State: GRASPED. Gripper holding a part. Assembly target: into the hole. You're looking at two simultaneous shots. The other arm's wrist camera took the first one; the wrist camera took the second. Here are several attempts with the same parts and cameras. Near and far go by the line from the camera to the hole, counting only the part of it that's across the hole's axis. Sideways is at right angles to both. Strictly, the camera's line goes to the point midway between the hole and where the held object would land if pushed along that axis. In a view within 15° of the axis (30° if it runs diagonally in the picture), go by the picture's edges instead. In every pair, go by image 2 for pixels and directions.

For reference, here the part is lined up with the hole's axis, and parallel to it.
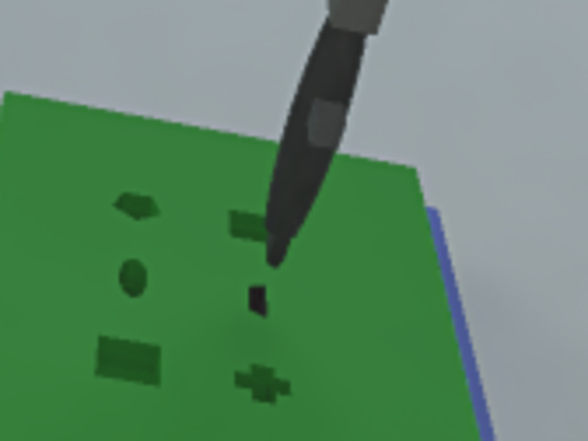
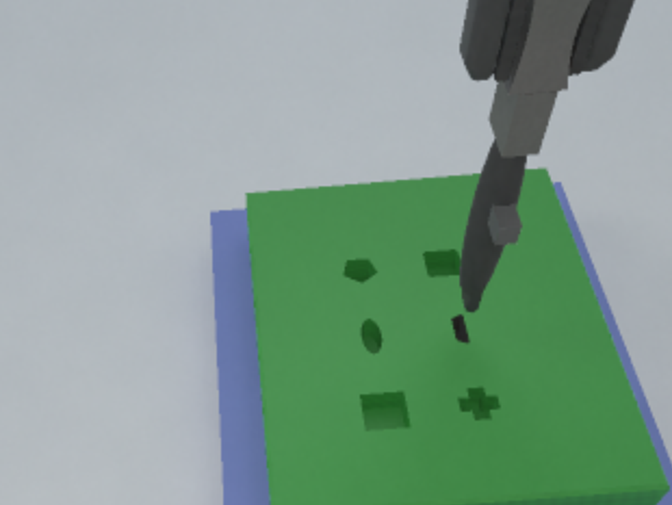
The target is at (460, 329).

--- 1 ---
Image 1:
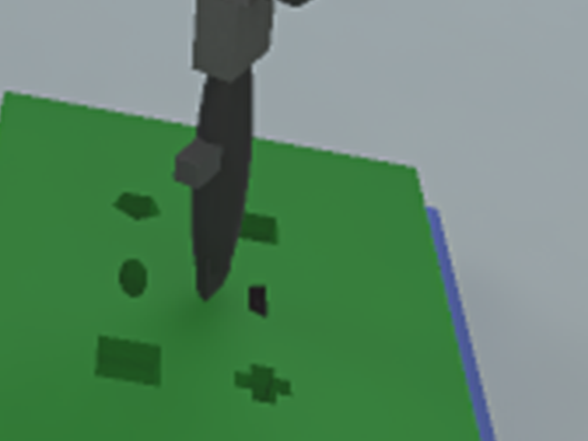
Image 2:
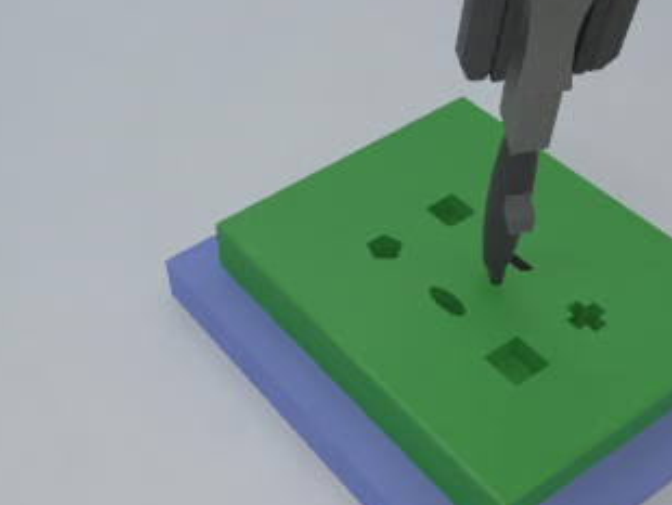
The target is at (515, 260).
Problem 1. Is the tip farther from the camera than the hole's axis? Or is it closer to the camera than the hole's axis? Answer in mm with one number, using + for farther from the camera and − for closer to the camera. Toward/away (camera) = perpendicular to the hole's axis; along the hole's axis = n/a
-6
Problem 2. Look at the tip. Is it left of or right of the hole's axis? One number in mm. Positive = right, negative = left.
-3
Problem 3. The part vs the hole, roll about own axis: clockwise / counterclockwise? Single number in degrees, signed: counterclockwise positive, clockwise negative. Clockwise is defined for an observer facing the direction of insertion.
-31
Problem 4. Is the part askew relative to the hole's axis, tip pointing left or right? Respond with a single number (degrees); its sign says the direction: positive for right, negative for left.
3

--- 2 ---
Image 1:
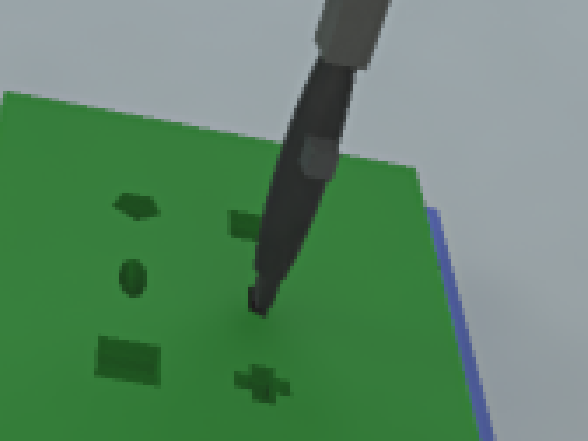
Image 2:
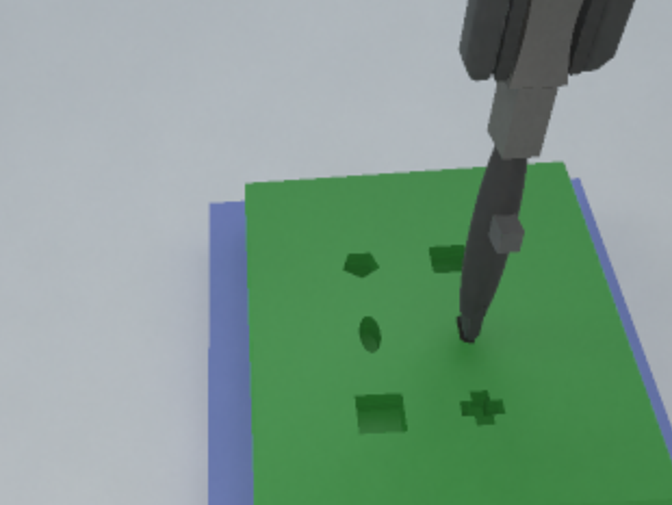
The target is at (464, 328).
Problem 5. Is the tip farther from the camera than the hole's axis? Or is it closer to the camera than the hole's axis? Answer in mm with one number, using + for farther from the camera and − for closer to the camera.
-1
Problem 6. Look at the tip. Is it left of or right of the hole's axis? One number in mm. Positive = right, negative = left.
1
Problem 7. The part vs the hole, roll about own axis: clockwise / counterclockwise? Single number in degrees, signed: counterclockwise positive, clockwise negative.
2

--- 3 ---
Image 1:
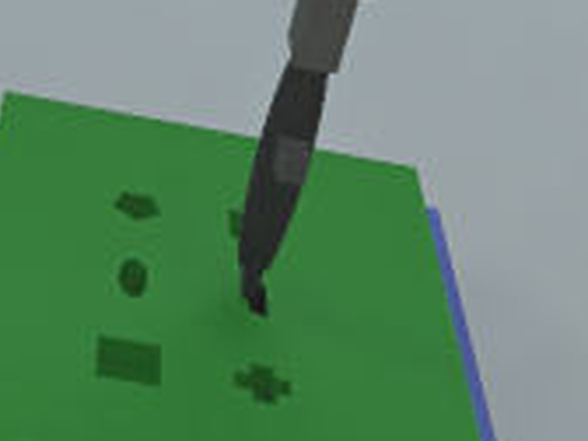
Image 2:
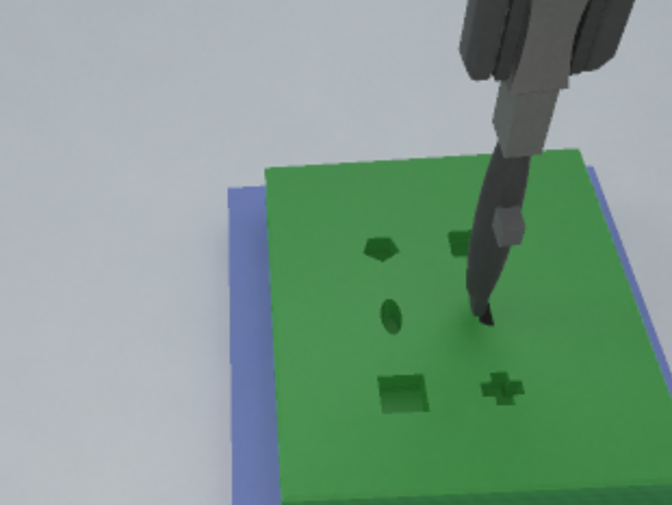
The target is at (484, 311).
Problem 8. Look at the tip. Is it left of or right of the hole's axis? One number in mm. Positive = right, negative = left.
-2
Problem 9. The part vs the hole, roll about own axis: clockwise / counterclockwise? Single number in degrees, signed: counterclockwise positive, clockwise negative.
1
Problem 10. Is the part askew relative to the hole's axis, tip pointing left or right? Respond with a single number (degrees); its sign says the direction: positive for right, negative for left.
2

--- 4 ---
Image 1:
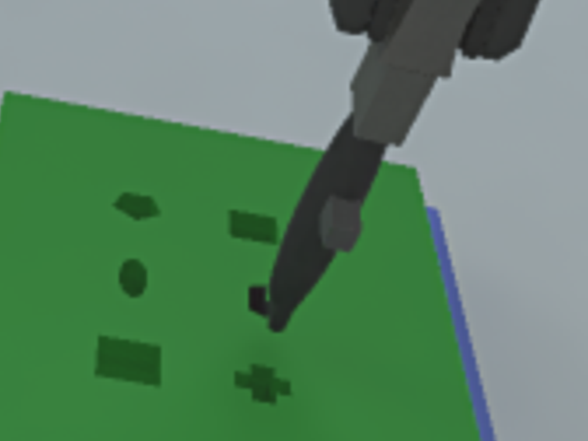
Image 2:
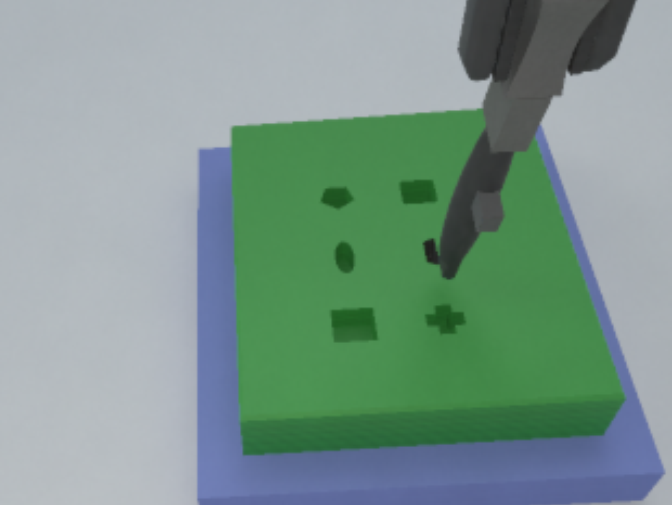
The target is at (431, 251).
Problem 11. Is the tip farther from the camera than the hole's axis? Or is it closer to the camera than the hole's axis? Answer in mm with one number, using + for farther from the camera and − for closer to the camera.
-8
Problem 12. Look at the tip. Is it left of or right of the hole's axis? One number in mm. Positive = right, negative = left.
3
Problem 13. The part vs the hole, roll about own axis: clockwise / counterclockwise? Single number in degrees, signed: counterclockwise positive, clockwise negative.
1
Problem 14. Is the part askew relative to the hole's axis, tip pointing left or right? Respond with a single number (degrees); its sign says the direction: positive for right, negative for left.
-7
